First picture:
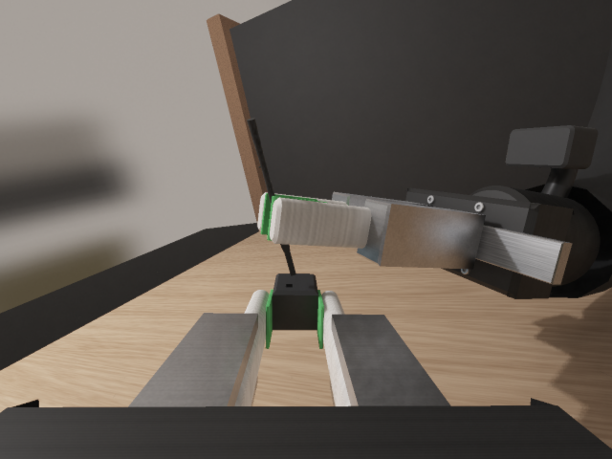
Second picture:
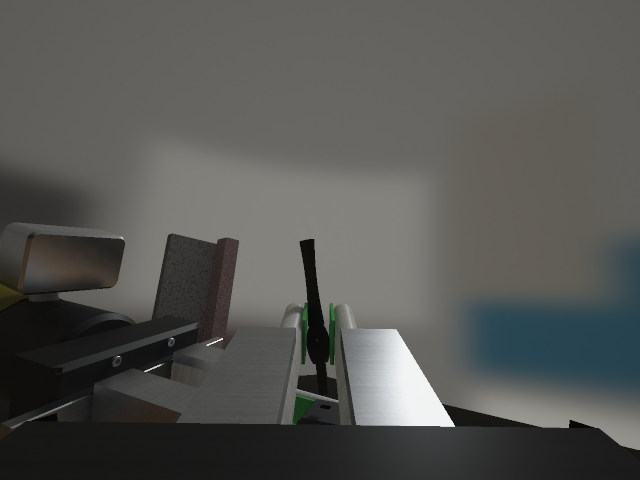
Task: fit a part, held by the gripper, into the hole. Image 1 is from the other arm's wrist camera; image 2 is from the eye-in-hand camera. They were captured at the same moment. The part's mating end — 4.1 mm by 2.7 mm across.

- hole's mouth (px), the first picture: [289, 285]
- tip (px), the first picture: [293, 273]
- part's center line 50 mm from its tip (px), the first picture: [265, 171]
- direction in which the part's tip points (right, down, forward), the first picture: [0.20, 0.88, 0.43]
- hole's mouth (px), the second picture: [325, 406]
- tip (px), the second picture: [324, 394]
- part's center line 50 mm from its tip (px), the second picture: [311, 280]
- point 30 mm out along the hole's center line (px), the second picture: [326, 338]
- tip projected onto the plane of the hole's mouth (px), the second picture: [323, 408]
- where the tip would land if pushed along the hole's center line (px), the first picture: [292, 285]
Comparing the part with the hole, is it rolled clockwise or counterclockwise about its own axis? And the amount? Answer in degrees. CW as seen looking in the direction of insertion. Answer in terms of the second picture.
Hard to tell from this view: somewhere between 14 deg clockwise and 15 deg counterclockwise. I'd look again from closer, or from another side.
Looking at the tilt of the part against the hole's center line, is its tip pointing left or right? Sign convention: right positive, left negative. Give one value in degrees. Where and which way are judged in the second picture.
+9
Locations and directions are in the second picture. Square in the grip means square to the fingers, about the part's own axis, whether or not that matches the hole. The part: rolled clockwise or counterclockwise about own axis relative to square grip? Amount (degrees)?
Can't tell exactly from this view: somewhere between 29 deg clockwise and 0 deg. A closer look or another angle would help.
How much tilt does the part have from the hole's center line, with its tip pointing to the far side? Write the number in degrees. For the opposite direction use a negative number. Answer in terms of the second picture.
-18
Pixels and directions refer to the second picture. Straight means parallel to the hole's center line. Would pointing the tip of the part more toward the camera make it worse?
Yes
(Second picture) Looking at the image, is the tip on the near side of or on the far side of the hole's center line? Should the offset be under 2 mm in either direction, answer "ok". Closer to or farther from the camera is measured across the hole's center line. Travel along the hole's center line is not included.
ok
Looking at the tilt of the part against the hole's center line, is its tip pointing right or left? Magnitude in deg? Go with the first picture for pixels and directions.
right, 14 deg
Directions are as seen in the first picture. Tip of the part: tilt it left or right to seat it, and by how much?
Left by 14°
